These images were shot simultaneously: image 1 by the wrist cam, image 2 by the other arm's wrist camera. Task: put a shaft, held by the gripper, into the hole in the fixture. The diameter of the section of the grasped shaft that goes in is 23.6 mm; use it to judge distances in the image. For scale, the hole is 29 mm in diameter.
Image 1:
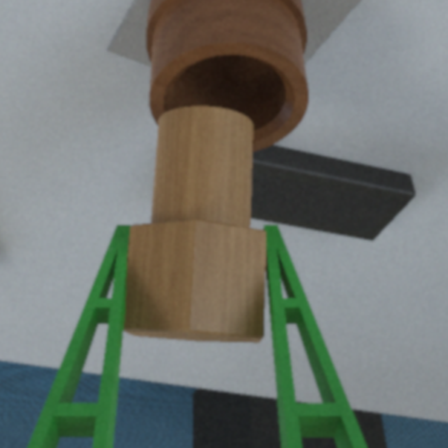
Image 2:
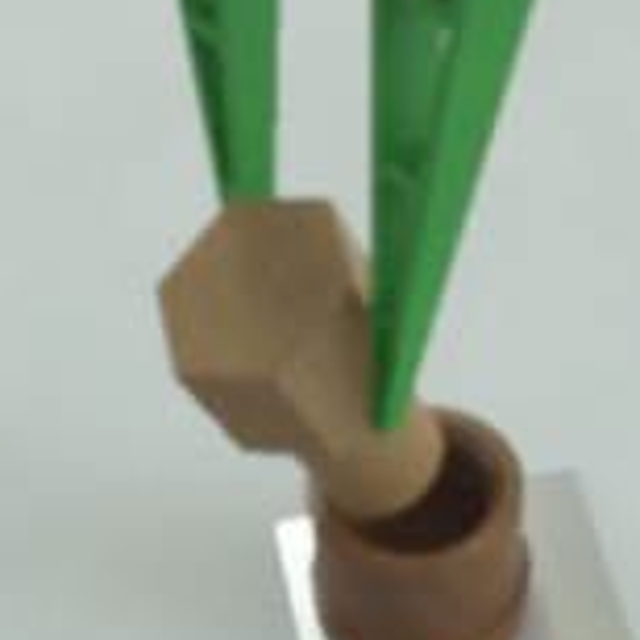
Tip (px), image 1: (205, 124)
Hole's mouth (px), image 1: (228, 103)
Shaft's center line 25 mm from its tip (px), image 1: (200, 222)
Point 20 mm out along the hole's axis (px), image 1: (231, 165)
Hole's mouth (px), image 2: (414, 485)
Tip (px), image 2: (380, 457)
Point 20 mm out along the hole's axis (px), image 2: (409, 404)
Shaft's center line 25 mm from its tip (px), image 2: (323, 382)
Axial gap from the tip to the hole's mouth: 4.5 mm
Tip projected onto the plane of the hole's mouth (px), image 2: (382, 475)
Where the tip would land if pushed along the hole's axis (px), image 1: (205, 111)
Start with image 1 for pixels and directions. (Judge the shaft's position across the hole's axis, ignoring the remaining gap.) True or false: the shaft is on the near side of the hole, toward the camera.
False
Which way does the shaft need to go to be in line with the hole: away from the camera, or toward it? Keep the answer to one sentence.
It needs to go toward the camera.
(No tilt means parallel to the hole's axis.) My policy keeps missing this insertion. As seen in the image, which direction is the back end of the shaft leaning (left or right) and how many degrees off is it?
Left, 3.9 degrees
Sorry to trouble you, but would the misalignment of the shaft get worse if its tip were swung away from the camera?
No
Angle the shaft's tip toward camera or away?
away
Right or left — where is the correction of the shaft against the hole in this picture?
Right
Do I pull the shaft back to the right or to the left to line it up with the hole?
right
